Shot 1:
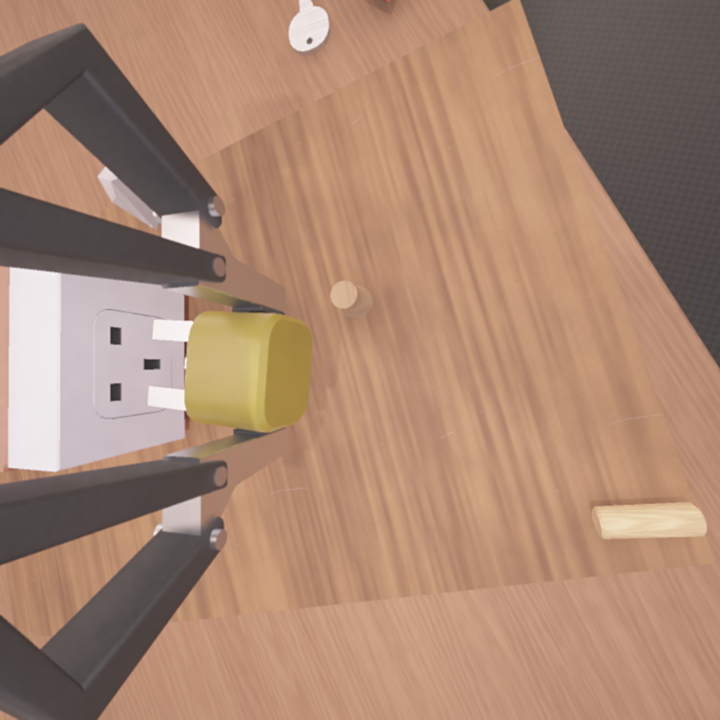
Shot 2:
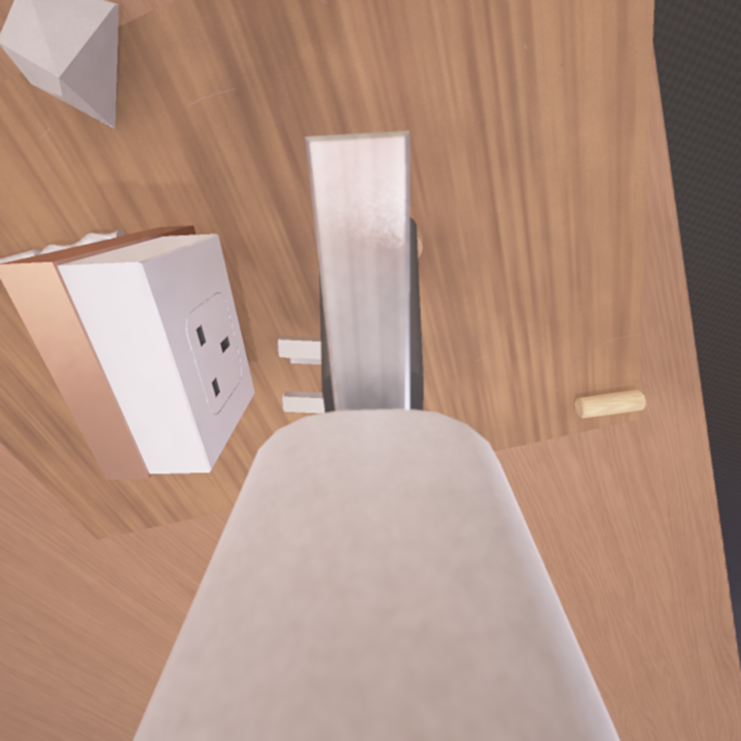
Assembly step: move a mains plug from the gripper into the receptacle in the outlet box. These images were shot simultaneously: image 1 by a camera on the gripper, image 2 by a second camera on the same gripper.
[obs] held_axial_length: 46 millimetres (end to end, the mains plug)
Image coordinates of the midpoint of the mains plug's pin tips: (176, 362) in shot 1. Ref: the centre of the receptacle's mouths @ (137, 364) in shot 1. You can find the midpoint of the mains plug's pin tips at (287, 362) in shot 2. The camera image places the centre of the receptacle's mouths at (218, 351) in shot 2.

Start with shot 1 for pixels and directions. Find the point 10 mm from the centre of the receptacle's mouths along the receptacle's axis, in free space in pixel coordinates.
(156, 363)
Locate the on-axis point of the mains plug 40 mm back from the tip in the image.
(275, 371)
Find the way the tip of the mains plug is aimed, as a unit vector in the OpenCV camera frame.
[-0.96, -0.07, 0.27]
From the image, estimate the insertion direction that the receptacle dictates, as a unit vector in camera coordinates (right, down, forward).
[-0.96, 0.02, 0.27]
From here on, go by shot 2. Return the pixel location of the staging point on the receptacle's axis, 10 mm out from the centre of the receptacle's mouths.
(242, 351)
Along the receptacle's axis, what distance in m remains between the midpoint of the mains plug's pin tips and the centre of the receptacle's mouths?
0.031 m
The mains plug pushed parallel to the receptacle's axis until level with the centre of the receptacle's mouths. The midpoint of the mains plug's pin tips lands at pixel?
(206, 365)
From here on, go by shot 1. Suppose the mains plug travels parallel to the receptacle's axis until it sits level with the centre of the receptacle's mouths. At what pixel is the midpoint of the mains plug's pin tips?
(110, 364)
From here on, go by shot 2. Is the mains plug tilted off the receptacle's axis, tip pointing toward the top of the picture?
yes
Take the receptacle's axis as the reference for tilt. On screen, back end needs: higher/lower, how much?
Higher, 5°
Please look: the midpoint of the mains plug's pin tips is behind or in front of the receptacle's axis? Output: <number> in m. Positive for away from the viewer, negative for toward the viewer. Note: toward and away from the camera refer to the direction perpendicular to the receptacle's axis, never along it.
-0.010
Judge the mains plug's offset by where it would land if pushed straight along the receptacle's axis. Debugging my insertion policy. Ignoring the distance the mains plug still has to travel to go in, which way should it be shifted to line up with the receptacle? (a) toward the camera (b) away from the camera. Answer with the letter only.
b
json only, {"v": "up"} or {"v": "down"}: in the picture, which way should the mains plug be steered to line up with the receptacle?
{"v": "up"}
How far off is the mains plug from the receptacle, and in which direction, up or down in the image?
5 mm down
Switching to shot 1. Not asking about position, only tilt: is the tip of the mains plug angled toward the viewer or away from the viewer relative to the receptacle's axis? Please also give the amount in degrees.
0°
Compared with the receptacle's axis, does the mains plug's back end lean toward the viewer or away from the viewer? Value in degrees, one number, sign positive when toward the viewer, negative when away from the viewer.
0
